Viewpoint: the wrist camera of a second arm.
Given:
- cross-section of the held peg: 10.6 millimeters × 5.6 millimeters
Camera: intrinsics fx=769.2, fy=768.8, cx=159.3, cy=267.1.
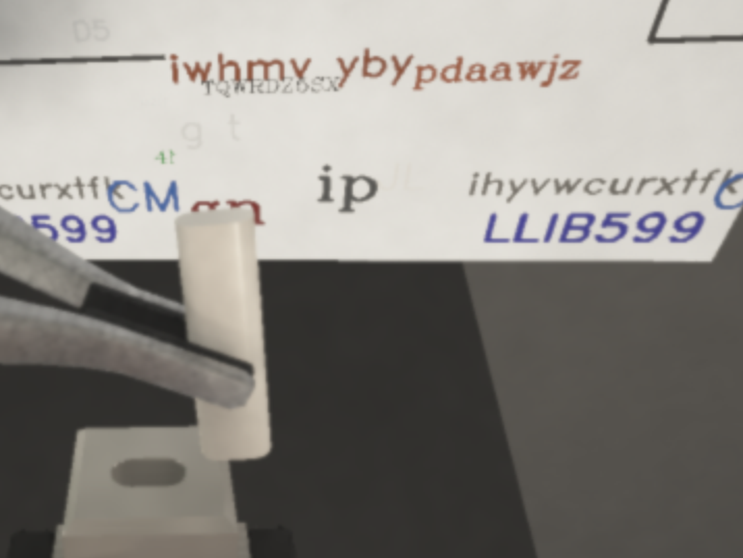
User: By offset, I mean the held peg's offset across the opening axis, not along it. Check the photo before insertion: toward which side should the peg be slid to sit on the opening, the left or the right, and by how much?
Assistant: The left, 13.5 mm
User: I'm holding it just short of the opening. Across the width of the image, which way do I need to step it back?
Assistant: To the left.
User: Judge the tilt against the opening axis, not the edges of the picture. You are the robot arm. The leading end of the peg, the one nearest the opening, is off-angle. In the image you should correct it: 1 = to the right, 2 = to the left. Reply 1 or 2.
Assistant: 2
